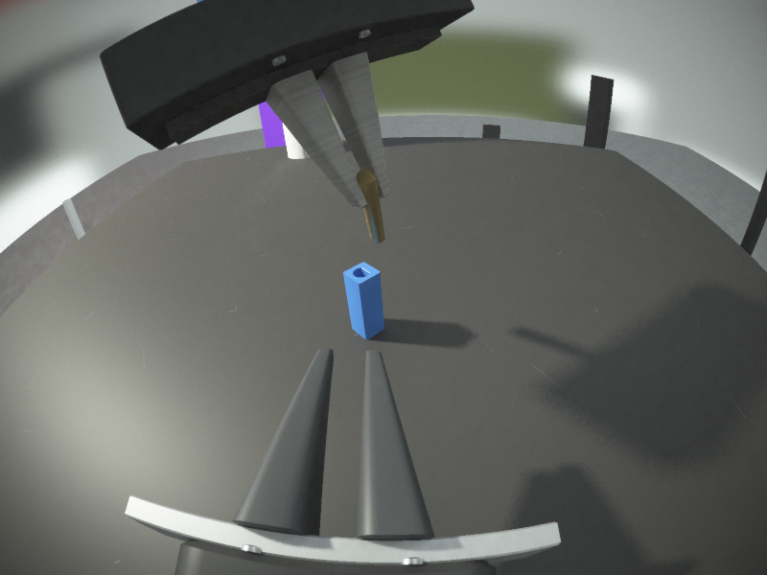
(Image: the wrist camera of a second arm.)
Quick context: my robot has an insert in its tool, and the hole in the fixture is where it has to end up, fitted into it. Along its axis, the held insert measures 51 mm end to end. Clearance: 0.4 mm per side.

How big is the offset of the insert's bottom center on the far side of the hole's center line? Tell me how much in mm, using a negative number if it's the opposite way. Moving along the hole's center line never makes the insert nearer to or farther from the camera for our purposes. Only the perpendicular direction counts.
4
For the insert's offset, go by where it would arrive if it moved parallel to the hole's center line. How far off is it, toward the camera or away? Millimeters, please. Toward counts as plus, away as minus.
-4 mm
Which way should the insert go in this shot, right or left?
It should go left.
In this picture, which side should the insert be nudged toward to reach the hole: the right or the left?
It should be nudged toward the left.
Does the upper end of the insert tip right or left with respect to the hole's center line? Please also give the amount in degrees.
Left, 4°
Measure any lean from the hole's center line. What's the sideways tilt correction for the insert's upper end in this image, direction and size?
Right, 4°
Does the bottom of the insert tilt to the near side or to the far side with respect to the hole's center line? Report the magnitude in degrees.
Far side, 32°
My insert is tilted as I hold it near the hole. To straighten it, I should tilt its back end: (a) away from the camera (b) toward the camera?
a
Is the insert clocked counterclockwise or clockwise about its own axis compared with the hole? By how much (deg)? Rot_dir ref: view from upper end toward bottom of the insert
Clockwise, 10°
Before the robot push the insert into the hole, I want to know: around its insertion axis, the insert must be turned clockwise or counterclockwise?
Counterclockwise
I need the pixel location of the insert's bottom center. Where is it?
(378, 236)
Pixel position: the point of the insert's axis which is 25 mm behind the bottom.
(373, 210)
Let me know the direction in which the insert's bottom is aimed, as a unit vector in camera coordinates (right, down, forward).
[0.07, 0.34, 0.94]
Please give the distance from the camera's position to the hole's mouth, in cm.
18.9 cm
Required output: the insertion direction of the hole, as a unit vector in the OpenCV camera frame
[0.06, 0.79, 0.61]
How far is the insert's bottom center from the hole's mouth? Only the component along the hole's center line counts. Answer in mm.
19 mm
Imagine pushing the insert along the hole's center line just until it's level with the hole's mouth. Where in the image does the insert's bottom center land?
(380, 266)
